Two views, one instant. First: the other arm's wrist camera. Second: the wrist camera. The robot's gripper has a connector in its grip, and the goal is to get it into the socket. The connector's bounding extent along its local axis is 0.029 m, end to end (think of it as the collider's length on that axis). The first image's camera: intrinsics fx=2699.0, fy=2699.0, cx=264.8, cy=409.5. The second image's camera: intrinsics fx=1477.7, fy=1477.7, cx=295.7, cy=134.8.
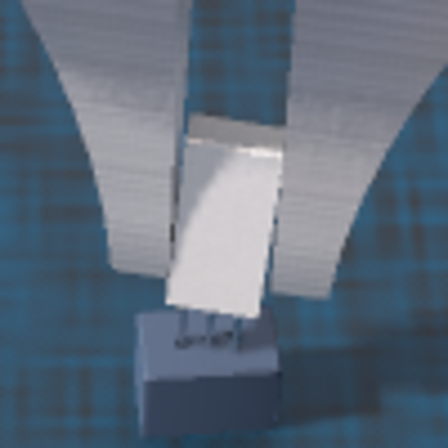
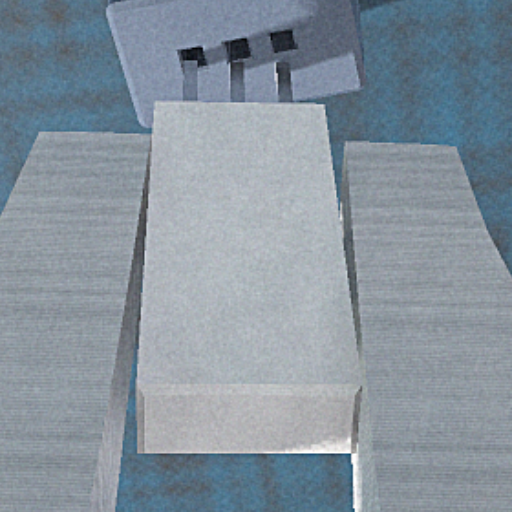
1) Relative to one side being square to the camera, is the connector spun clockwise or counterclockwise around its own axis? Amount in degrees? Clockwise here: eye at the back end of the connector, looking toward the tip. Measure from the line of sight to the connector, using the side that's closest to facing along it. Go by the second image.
Clockwise, 3.2 deg

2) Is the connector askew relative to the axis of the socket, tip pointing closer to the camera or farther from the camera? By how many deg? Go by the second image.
Farther, 1.2 deg

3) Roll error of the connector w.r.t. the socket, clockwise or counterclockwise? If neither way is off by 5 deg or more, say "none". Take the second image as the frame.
Clockwise

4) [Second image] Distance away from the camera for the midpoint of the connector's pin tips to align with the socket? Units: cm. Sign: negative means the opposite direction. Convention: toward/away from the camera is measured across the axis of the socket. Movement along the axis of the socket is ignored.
-0.1

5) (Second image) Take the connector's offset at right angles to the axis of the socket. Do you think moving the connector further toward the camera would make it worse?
No

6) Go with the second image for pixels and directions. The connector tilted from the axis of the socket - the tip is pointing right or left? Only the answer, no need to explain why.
Left

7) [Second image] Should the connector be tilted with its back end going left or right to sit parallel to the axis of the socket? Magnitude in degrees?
Left, 2.3 deg
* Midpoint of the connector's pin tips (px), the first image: (207, 345)
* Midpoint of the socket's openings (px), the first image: (209, 339)
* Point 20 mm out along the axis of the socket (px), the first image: (219, 202)
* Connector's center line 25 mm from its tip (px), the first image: (232, 167)
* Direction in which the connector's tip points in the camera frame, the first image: [-0.11, 0.61, 0.79]
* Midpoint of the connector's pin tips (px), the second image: (236, 67)
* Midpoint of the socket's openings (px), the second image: (238, 50)
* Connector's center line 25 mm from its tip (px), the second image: (246, 353)
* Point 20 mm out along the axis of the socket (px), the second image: (226, 268)
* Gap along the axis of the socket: 0.0 cm
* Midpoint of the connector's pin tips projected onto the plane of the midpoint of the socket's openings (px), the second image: (236, 64)
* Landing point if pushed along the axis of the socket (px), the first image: (207, 346)

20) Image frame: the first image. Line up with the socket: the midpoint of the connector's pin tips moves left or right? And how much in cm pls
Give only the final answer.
0.0 cm
